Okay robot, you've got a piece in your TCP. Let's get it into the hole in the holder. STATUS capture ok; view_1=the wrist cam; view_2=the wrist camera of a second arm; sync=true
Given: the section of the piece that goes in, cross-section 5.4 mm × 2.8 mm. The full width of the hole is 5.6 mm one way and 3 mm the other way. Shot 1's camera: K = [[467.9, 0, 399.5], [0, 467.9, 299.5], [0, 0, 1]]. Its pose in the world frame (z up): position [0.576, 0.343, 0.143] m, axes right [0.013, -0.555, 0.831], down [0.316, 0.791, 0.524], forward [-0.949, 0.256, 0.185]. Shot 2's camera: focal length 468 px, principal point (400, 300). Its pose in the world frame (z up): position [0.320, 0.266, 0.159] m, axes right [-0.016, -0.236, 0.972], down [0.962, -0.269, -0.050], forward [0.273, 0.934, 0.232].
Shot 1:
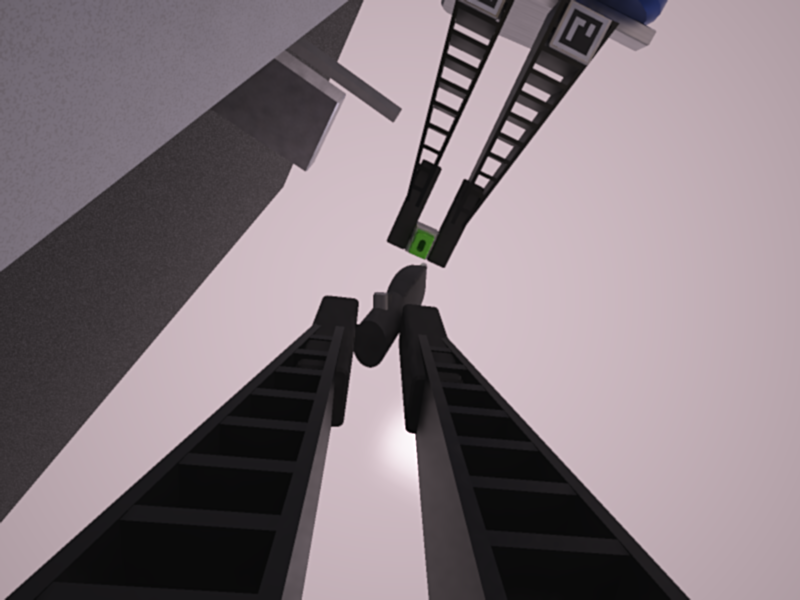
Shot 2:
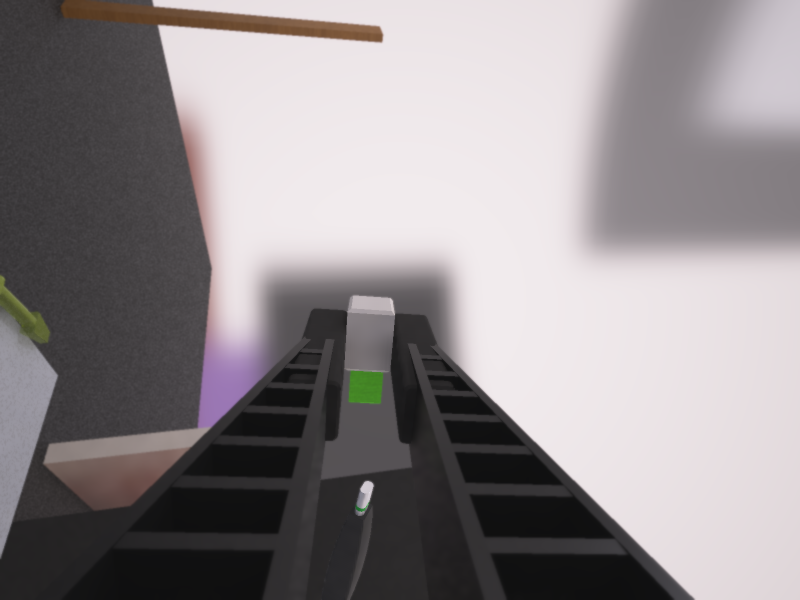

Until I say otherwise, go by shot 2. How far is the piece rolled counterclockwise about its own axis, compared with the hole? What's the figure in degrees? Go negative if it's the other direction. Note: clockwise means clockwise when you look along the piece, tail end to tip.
21
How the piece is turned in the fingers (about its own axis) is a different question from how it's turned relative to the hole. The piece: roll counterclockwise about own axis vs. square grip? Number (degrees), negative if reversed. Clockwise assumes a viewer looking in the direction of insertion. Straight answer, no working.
5
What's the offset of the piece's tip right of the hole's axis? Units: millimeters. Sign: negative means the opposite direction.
2.4
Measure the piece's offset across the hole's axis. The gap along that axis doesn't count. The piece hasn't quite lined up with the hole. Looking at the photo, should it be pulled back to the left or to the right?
It should be pulled back to the left.
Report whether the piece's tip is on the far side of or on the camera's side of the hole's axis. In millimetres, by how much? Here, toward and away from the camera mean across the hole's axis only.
3.3 mm to the far side
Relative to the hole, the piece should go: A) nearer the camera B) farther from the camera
A
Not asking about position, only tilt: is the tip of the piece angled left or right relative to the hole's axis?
right
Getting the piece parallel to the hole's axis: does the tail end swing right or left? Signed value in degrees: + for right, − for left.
8
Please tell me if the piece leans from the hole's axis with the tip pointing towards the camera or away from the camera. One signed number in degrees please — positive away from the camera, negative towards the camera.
-5
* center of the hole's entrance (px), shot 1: (421, 245)
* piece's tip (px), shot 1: (423, 269)
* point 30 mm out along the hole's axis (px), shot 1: (420, 259)
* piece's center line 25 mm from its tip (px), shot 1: (411, 286)
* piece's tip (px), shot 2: (366, 487)
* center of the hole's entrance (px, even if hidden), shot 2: (364, 394)
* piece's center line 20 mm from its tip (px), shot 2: (352, 541)
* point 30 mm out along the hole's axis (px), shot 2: (357, 495)
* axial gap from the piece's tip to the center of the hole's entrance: 29.7 mm
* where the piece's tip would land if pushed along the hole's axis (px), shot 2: (374, 388)
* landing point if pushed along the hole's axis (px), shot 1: (423, 254)
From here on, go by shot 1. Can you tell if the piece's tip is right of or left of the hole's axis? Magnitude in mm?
1.0 mm right
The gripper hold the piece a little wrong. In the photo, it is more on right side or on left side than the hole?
Right side
